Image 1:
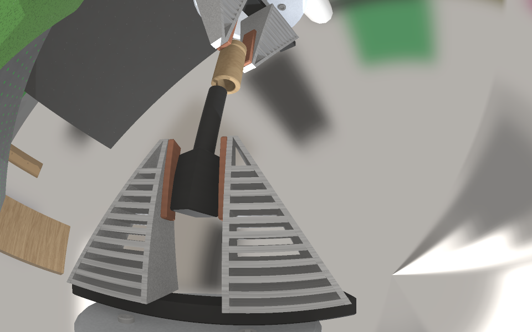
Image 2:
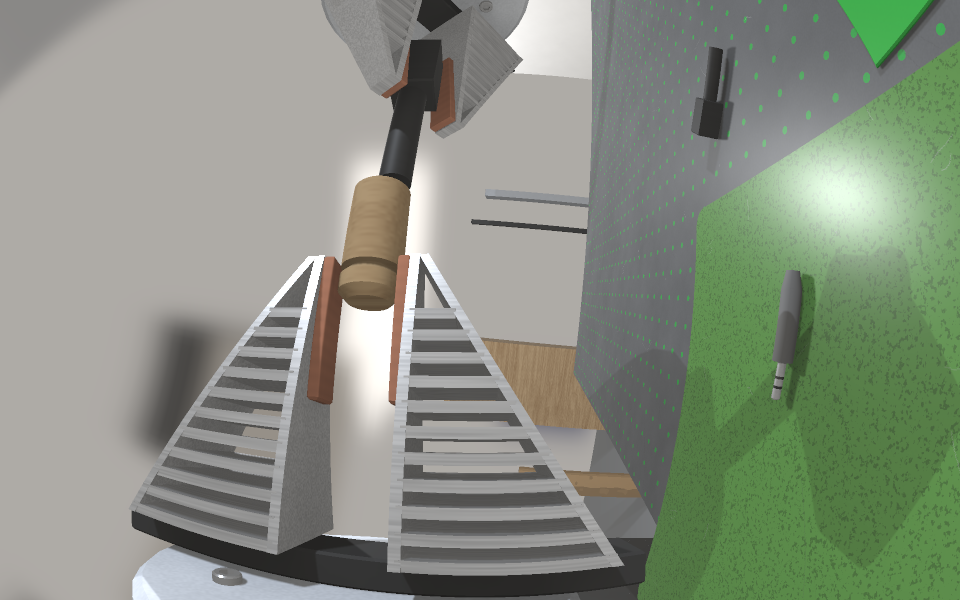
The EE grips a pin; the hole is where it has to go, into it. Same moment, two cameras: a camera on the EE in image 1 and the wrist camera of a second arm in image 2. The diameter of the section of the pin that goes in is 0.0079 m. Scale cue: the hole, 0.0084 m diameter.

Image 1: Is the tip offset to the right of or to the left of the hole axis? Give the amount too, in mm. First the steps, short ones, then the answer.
Tip at (217, 91), hole at (225, 85)
Gap along the axis ≈ 3.7 mm
Pushed straight in, it lands at (219, 85)
Its miss has a component of 6.1 px left
Scale that way ≈ 2.32 px/mm
Offset = 6.1 / 2.32 = 2.6 mm
So: 2.6 mm left

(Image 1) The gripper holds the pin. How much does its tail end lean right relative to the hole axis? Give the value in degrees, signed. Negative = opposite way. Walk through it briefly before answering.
Tip at (217, 91)
50 mm back along its center line: (192, 211)
If it were straight, that would be at (196, 213)
The difference has a component of 3.7 px left
At about 2.99 px/mm, that's 3.7 / 2.99 = 1.2 mm
Its tail end leans asin(1.2 / 50) = 1° that way, so its tip points right
So: -1

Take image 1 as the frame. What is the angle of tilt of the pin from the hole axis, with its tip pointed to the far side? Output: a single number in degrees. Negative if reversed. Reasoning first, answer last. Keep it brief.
If it were straight, the pin would be seen about 53° from end-on
It's seen about 50° from end-on
Its tail end leans 53 - 50 = 3° to the near side, so its tip points to the far side
So: 3
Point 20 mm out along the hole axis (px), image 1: (217, 125)
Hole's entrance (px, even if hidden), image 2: (382, 192)
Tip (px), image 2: (394, 183)
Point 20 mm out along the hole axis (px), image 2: (393, 128)
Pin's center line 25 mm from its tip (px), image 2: (409, 109)
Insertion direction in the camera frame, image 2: [0.00, 0.93, -0.36]
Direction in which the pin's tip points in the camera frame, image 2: [-0.04, 0.94, -0.35]
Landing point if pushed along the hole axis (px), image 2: (392, 196)
